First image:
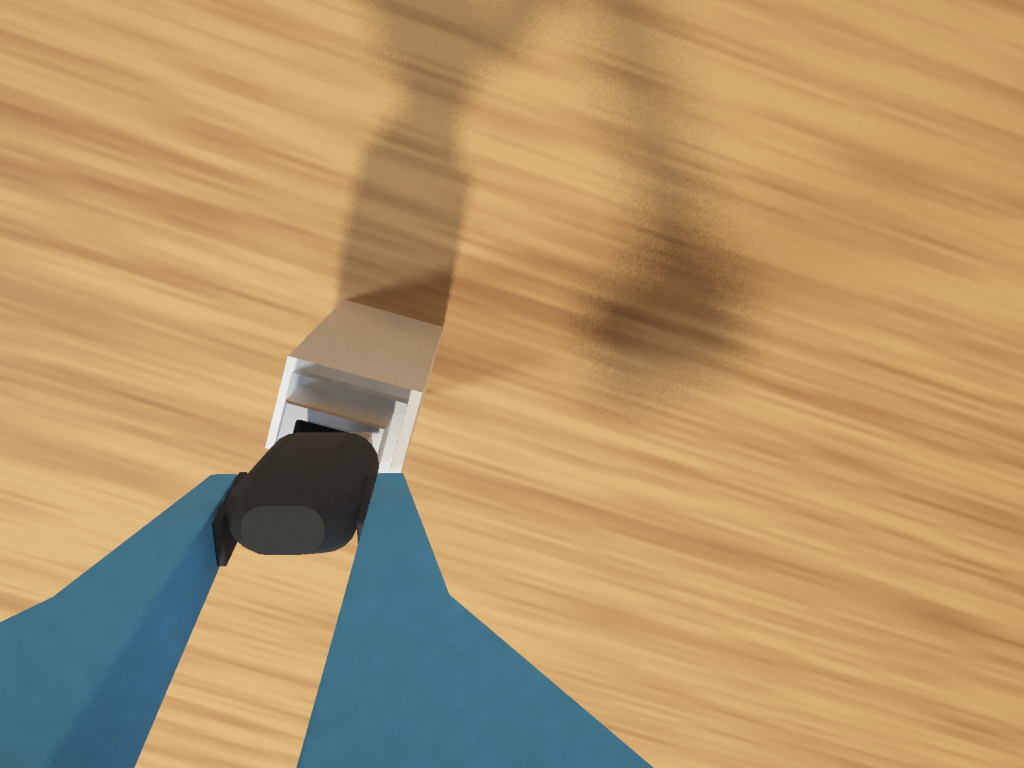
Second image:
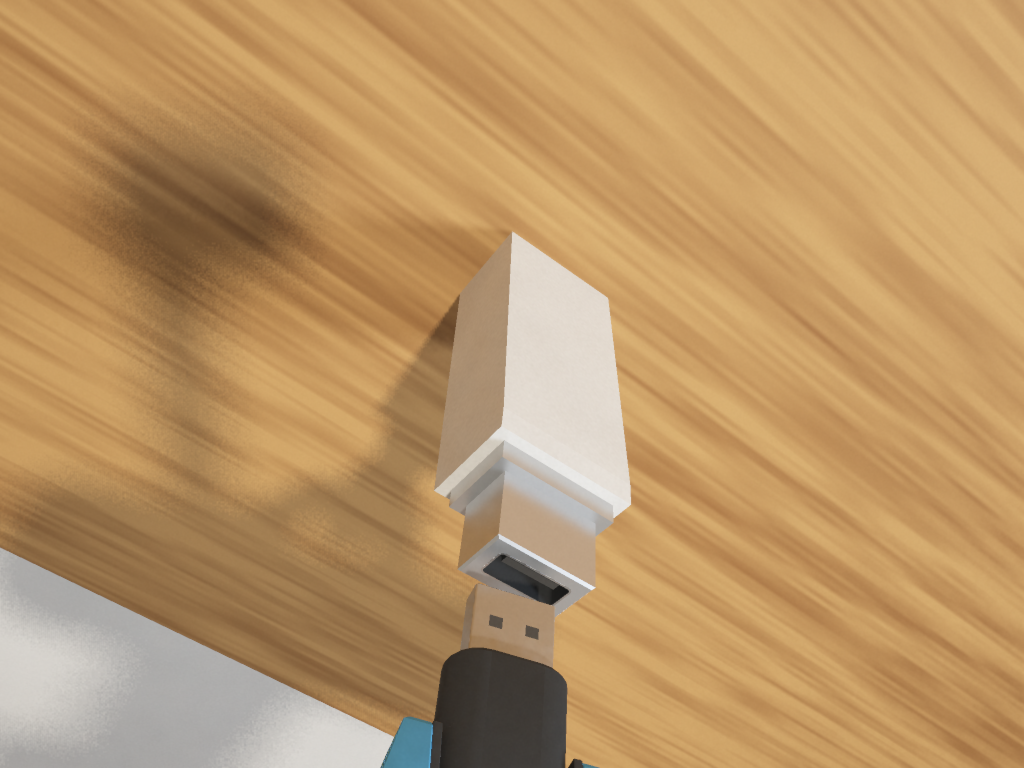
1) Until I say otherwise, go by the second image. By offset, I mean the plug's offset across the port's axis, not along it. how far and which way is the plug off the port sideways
2 mm left
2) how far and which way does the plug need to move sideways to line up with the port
2 mm right
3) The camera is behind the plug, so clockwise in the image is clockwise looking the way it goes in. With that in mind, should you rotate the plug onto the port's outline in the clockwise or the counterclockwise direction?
Rotate it in the clockwise direction.
